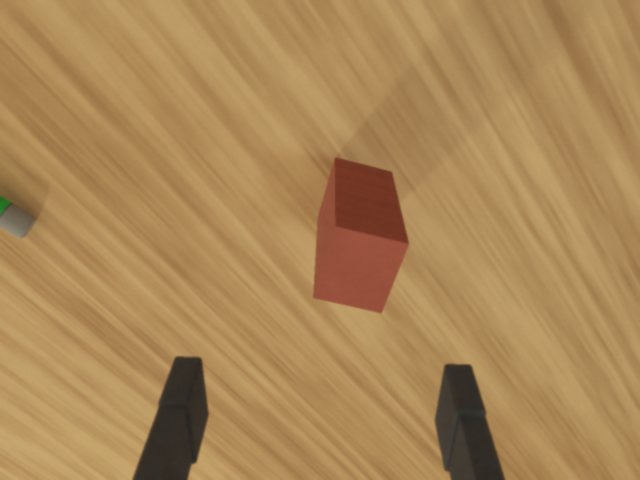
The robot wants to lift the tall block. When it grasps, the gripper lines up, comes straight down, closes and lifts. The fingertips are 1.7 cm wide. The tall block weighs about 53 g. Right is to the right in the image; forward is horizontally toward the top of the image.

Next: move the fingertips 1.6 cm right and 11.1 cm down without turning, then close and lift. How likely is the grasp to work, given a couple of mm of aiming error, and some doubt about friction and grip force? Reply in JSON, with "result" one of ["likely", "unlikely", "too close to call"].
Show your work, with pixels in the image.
Open fingertips: [298, 191] and [432, 194]
Their height above the table: 3.1 cm
Way in: clear.
The fingers overlap it by 3.5 cm from their tips.
Width at the pads: 2.9 cm
Once gripped, the pads press on it about 5° from head-on.
Weight: about 53 g
Center of mass: [356, 228], 1.4 cm horizontally from the middle of where it's gripped
The pads can hold that.
Answer: {"result": "likely"}
